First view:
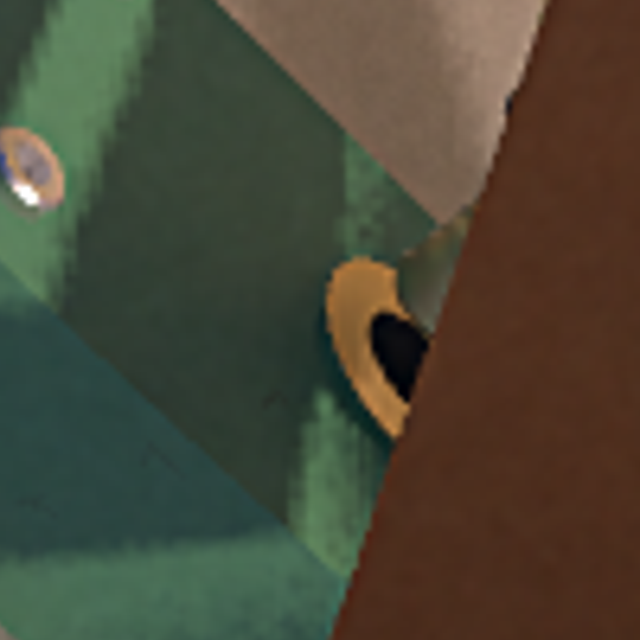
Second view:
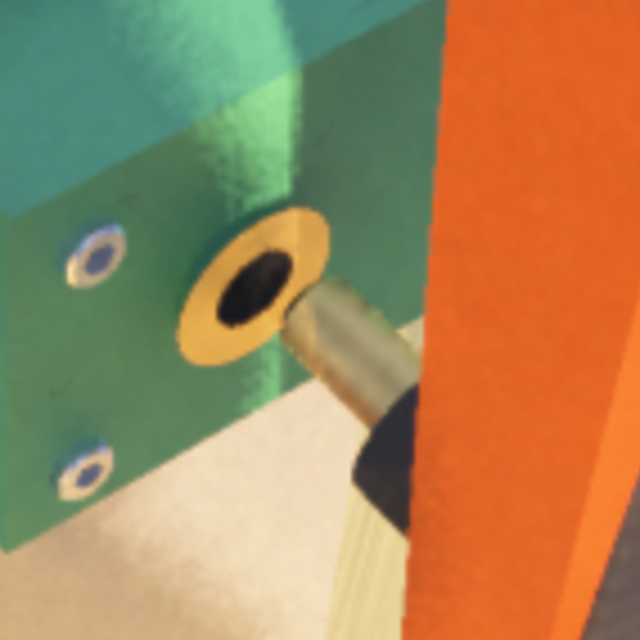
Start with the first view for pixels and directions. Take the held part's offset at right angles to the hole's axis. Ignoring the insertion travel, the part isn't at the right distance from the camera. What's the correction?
Move it farther from the camera.

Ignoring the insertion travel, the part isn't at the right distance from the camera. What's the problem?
It's too close to the camera.

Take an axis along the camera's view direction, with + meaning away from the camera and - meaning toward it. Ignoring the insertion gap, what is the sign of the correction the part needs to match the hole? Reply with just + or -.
+

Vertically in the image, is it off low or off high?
High

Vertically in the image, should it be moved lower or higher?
Lower

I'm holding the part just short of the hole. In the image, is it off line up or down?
up
